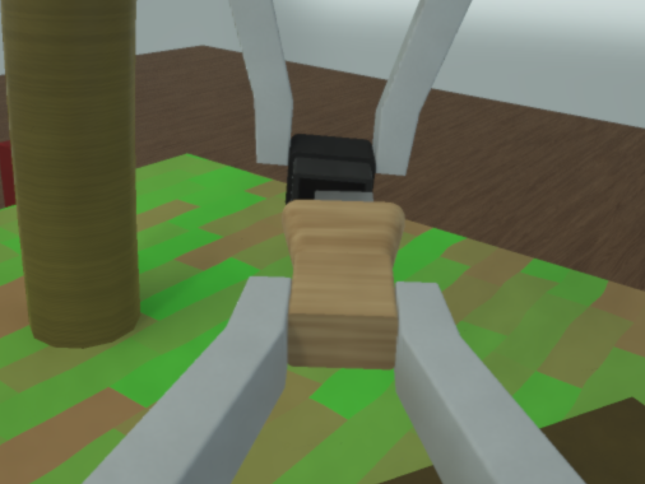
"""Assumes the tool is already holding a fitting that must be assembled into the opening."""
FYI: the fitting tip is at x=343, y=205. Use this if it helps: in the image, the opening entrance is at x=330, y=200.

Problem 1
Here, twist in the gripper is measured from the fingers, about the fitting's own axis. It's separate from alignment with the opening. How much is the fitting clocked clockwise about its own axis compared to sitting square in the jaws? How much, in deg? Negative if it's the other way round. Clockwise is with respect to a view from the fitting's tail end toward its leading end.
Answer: 0
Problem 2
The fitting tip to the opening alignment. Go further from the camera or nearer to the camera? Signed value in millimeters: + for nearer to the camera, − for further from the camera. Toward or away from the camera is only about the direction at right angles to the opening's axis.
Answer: 0.4
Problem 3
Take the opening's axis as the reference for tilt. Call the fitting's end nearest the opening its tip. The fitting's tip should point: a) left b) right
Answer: a
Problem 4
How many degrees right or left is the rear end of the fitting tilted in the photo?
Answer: 2° left.
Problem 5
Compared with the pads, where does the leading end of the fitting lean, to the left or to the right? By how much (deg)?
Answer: 0°
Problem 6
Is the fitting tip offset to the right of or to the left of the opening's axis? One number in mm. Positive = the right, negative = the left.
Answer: 3.1
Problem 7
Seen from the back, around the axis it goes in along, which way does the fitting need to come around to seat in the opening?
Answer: Clockwise
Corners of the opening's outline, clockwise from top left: x=300, y=179, x=364, y=184, x=360, y=221, x=297, y=215
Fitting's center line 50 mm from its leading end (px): x=342, y=318
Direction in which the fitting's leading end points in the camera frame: [0.03, -0.44, 0.90]
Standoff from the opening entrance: 2.7 mm
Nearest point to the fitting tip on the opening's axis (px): x=330, y=204
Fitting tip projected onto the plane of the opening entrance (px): x=343, y=201
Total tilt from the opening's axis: 2°
